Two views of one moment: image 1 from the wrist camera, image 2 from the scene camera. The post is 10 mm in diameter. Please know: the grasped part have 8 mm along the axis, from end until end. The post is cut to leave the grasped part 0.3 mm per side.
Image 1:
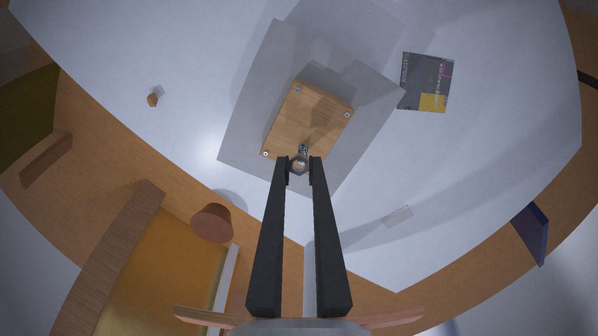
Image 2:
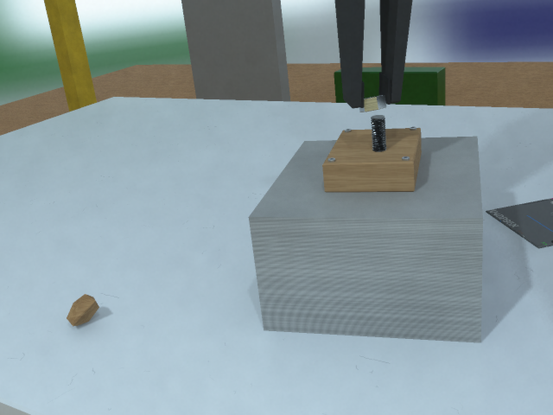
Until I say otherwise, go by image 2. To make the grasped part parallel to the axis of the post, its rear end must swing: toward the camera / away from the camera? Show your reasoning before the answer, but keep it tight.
If it were straight, the grasped part would be seen about 76° from end-on
It's seen about 87° from end-on
Its rear end leans 87 - 76 = 11° away from the camera, so its leading end points toward the camera
=> toward
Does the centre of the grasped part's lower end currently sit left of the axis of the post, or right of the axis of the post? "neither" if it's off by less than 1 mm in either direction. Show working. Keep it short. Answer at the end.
Leading end at (373, 110), post at (377, 116)
Gap along the axis ≈ 4.8 mm
Pushed straight on, it lands at (373, 116)
Its miss has a component of 4.2 px left
Scale that way ≈ 1.48 px/mm
Offset = 4.2 / 1.48 = 2.8 mm
=> left
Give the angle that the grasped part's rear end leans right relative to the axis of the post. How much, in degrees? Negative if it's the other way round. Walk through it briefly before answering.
Leading end at (373, 110)
10 mm back along its center line: (370, 95)
If it were straight, that would be at (372, 95)
The difference has a component of 1.9 px left
At about 1.5 px/mm, that's 1.9 / 1.5 = 1.3 mm
Its rear end leans asin(1.3 / 10) = 7° that way, so its leading end points right
=> -7
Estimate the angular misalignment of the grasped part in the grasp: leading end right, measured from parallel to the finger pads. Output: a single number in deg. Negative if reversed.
5
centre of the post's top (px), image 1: (302, 160)
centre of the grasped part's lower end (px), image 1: (299, 162)
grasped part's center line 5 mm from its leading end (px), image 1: (299, 164)
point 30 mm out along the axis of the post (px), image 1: (302, 181)
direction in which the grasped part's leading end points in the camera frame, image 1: [0.08, -0.34, 0.94]
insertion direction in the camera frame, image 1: [0.03, -0.55, 0.84]
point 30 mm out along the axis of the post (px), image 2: (375, 72)
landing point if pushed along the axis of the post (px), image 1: (299, 159)
